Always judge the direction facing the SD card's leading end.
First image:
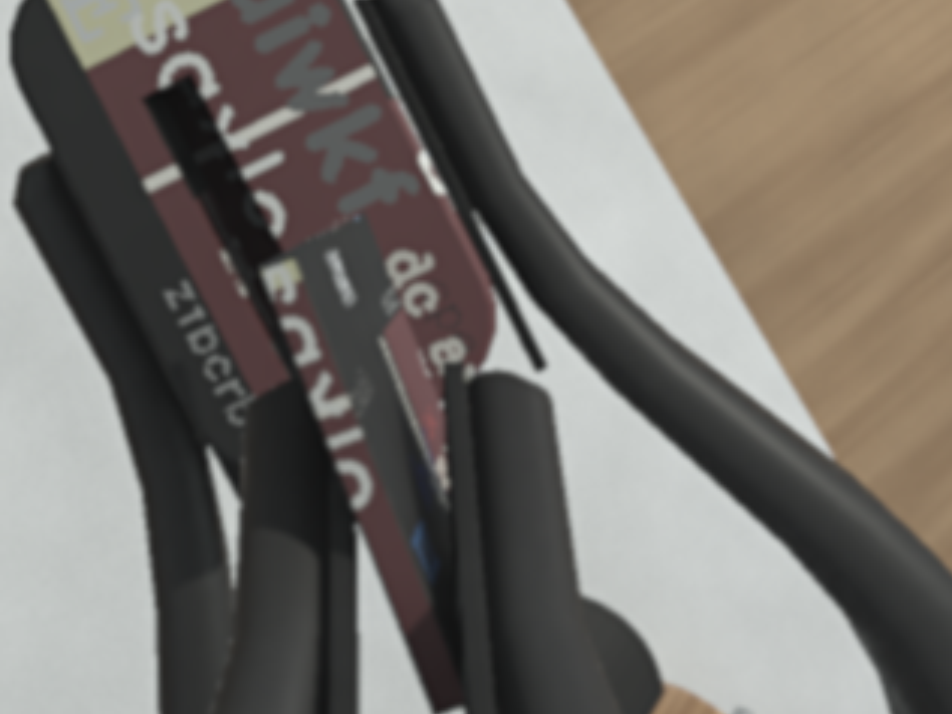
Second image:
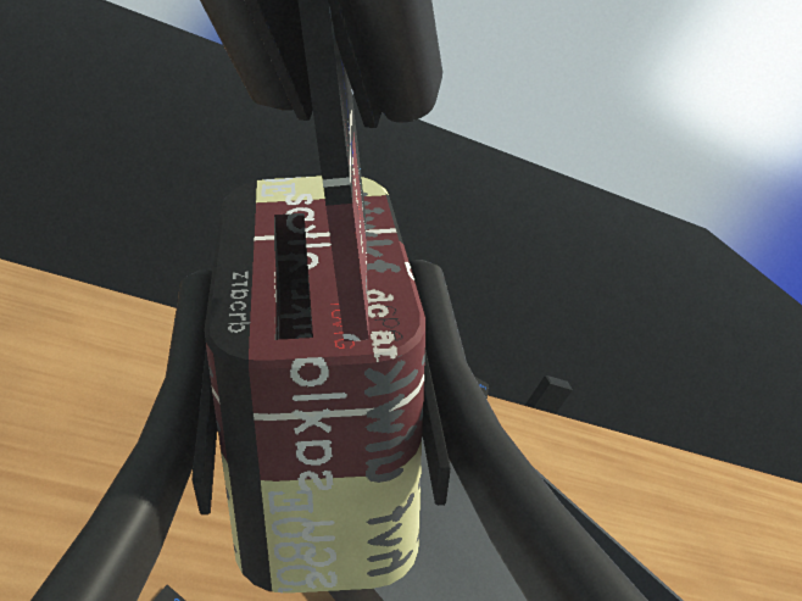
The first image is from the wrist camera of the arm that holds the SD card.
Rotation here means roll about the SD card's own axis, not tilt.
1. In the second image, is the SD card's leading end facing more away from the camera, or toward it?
away
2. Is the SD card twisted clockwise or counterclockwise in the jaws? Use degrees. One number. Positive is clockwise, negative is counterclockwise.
19.1
